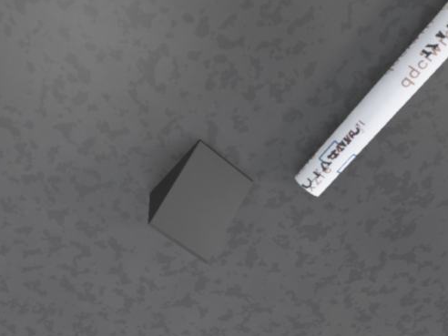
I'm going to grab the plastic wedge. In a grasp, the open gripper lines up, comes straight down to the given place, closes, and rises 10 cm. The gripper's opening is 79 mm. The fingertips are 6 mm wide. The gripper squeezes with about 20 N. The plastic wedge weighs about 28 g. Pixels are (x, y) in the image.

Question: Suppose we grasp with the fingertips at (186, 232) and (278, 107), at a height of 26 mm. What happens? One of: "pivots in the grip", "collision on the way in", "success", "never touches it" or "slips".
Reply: collision on the way in
